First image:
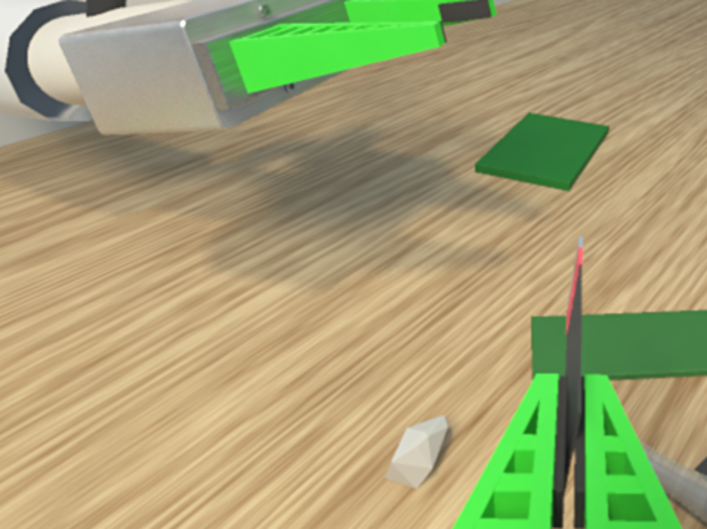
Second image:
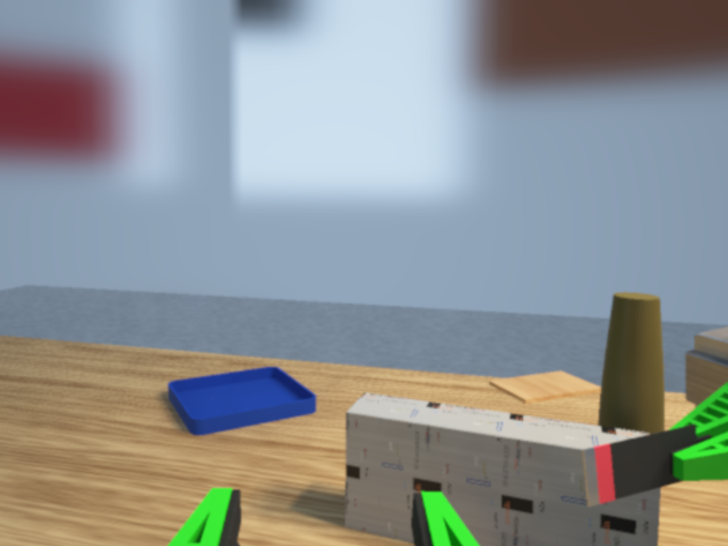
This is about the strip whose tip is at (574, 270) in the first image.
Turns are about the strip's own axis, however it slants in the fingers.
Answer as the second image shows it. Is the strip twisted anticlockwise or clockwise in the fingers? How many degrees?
anticlockwise, 8°
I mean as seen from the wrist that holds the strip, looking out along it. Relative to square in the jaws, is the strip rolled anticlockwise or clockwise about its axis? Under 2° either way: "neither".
clockwise
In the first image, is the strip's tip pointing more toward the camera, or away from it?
away
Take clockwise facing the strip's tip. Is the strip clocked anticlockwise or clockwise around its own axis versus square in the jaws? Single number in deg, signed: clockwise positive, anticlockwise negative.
-8
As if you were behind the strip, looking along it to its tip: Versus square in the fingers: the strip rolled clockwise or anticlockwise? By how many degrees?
clockwise, 8°
